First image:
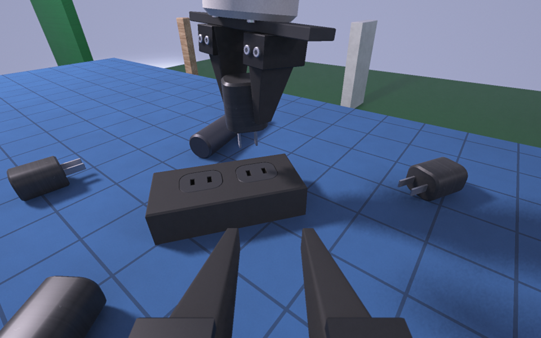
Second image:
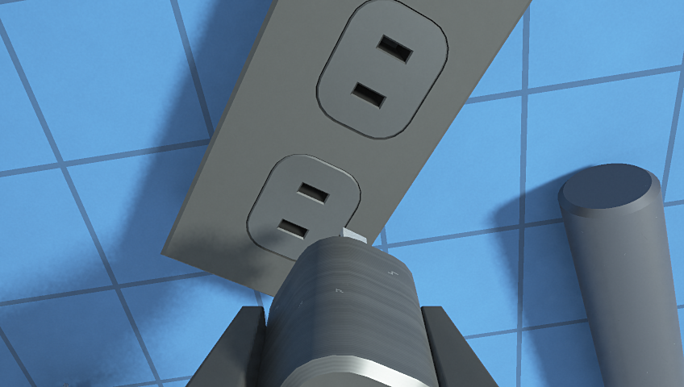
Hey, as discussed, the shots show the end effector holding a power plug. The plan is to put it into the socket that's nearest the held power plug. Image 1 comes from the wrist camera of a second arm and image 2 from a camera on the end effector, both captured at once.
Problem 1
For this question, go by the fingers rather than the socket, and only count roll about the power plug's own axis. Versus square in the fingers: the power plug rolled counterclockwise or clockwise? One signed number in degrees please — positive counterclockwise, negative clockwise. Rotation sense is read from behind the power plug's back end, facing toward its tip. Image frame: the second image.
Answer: -29
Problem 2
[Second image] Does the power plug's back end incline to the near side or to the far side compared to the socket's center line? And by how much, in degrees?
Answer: 1 deg to the near side
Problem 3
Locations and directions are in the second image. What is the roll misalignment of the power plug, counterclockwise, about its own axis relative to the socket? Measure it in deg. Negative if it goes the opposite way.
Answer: -1
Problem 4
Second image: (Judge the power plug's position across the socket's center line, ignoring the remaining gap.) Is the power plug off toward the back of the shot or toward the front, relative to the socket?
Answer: Toward the back
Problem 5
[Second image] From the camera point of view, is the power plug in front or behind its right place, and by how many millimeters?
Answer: Behind, 0.7 mm
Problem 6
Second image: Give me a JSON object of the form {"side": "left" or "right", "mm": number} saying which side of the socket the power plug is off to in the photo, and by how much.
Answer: {"side": "right", "mm": 9.5}
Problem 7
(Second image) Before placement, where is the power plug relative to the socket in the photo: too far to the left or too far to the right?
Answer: It's too far to the right.
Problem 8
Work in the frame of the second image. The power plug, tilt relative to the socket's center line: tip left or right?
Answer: Right
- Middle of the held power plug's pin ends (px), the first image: (248,145)
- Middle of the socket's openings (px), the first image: (256,171)
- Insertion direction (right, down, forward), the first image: [0.02, 0.84, 0.54]
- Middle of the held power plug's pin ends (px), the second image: (340,254)
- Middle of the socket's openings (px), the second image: (303,211)
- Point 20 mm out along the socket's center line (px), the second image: (301,252)
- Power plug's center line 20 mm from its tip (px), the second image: (341,307)
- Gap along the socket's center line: 20.0 mm
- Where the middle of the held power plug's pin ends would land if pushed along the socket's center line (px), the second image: (337,213)
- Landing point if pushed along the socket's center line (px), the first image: (249,166)
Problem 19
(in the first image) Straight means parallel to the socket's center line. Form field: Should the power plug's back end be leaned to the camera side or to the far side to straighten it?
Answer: The back end should be leaned 2° to the far side.
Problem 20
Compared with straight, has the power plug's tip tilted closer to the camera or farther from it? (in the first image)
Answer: Farther from the camera.
